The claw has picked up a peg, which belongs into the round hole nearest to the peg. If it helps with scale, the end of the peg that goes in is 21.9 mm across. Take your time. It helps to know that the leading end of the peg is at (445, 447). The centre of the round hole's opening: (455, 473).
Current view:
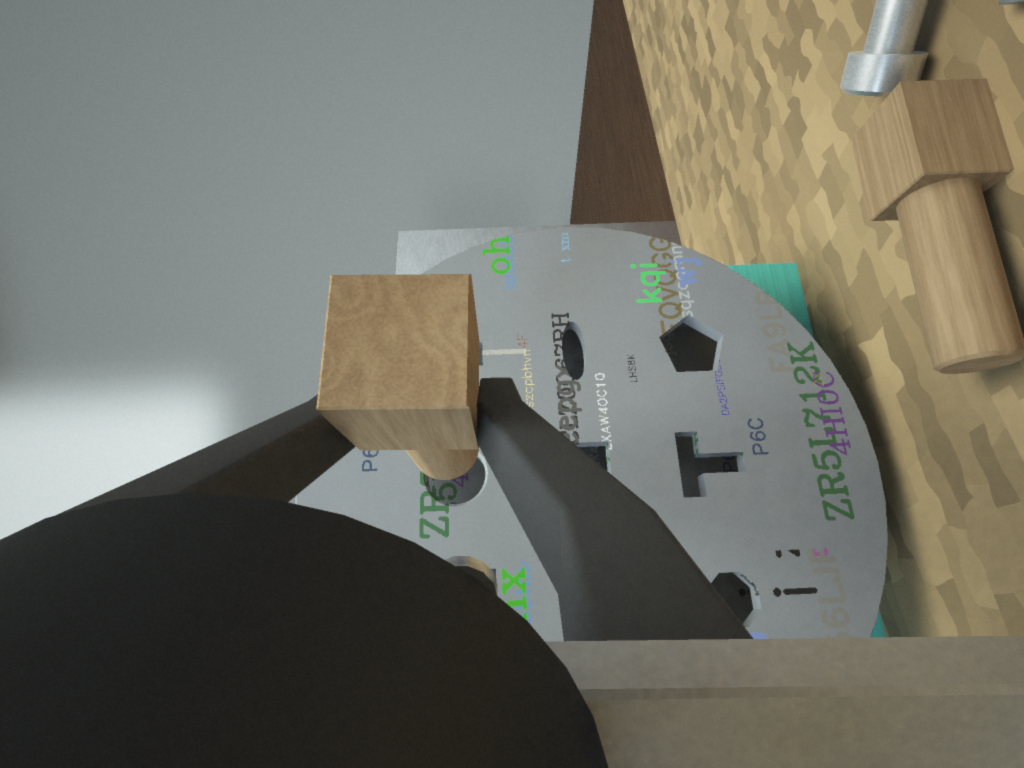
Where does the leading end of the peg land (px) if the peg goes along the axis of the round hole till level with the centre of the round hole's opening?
(455, 468)
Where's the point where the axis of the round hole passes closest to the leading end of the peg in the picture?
(445, 453)
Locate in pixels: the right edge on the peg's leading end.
(475, 447)
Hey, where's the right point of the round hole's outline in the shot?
(485, 473)
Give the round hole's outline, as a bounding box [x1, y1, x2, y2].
[426, 445, 485, 503]
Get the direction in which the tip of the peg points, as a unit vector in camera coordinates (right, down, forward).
[0.00, 0.33, 0.94]
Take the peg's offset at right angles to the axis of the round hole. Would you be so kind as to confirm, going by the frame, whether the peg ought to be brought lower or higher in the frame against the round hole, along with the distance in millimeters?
Lower, 2.0 mm
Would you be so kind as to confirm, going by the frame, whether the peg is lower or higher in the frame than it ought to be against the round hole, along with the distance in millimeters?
Higher, 2.0 mm
